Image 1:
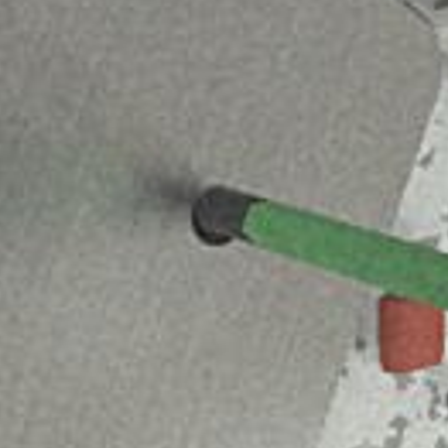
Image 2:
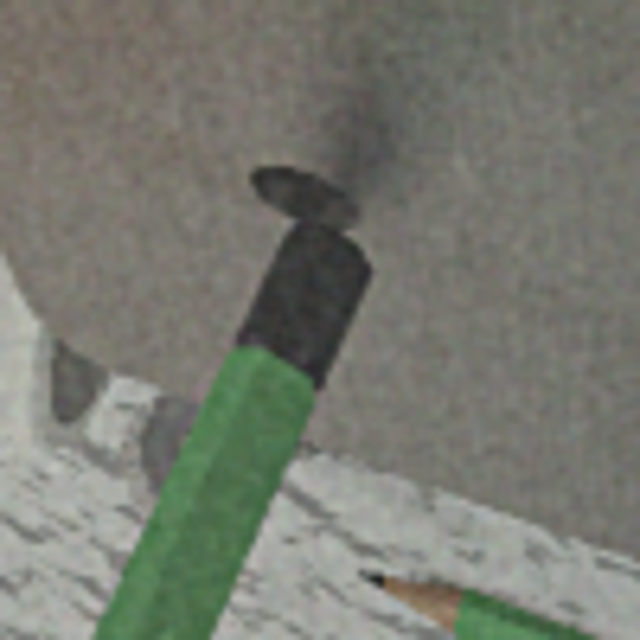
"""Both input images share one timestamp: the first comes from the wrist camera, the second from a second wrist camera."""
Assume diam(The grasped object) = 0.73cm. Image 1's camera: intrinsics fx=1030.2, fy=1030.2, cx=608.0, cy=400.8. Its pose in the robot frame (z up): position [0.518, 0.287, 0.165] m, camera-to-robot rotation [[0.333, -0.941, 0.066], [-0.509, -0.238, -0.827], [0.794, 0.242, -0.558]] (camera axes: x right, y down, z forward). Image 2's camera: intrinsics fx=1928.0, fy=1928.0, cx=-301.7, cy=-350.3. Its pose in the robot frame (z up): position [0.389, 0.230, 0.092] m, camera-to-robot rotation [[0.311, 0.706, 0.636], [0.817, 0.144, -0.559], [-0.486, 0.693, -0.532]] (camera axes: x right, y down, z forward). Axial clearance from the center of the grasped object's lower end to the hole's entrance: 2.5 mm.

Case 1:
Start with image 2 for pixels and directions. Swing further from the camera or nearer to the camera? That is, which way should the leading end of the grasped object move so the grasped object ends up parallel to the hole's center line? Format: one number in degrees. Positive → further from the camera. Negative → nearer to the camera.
-1.2
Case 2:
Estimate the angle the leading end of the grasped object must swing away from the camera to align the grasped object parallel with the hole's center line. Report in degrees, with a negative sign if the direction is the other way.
-1.2
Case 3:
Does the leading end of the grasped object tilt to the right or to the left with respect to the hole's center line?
Right
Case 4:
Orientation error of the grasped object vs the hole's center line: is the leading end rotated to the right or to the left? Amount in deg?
4.0 degrees right
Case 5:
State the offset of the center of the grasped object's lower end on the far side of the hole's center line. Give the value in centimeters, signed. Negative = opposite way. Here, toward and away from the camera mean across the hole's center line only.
0.04
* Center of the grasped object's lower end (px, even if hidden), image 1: [213, 206]
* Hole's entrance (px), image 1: [216, 218]
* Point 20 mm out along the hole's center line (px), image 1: [294, 238]
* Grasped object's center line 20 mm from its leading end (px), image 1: [297, 233]
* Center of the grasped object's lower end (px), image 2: [333, 244]
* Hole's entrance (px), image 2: [304, 198]
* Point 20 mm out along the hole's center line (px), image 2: [220, 421]
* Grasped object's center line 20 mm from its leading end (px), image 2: [232, 462]
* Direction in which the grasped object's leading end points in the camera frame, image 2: [0.55, -0.66, 0.52]
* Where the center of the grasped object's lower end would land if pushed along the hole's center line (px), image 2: [343, 217]
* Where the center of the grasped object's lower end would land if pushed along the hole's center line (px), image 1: [204, 204]
